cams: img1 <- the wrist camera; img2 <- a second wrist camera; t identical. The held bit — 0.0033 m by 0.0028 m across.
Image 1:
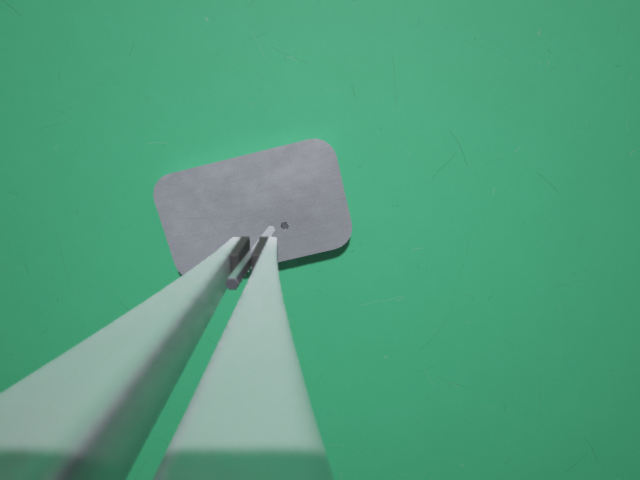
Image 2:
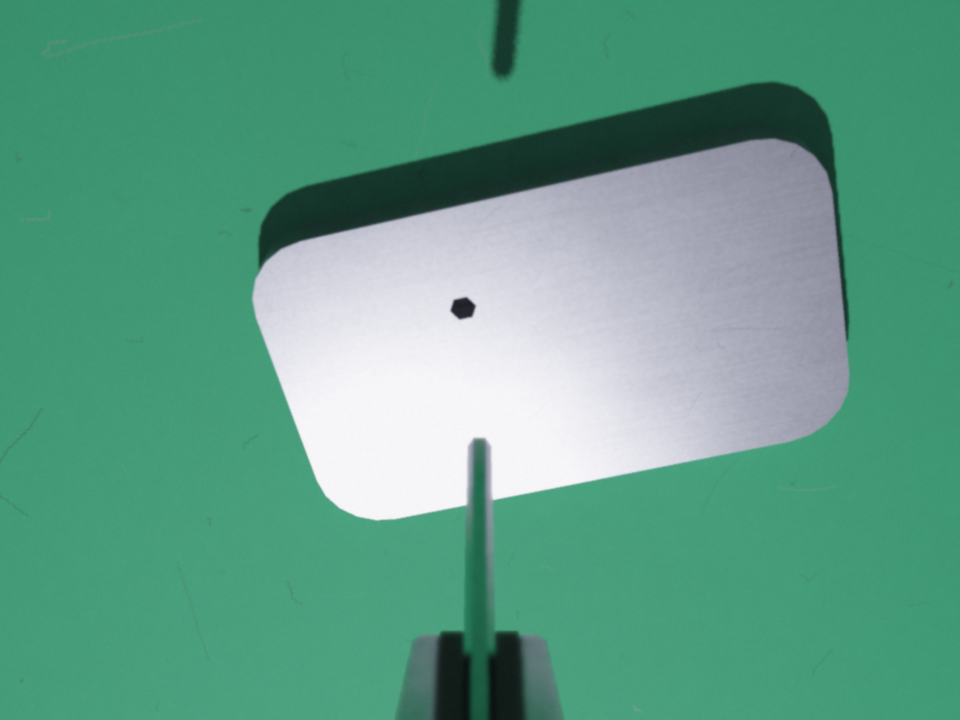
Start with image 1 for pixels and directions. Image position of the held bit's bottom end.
(271, 229)
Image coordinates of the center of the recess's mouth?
(284, 226)
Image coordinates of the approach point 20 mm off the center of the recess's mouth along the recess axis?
(280, 233)
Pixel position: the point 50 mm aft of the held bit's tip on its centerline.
(248, 260)
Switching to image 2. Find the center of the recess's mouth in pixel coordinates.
(463, 308)
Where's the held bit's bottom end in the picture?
(479, 445)
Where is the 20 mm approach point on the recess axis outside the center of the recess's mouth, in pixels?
(461, 374)
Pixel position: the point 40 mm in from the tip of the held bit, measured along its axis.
(479, 667)
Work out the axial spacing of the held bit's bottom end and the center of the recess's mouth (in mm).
31.7 mm
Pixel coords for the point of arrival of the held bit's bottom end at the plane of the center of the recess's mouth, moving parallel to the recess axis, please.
(478, 331)
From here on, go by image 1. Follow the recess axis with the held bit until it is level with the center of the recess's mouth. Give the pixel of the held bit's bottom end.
(279, 217)
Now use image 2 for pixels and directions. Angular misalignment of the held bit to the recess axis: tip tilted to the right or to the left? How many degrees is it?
0 degrees
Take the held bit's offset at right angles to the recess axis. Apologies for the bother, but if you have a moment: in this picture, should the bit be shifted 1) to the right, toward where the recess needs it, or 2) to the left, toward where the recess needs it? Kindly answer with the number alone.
2
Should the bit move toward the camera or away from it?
toward
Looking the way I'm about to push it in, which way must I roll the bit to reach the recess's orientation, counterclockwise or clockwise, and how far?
Counterclockwise, 13°.
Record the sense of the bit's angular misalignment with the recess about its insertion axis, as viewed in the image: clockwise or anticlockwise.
clockwise
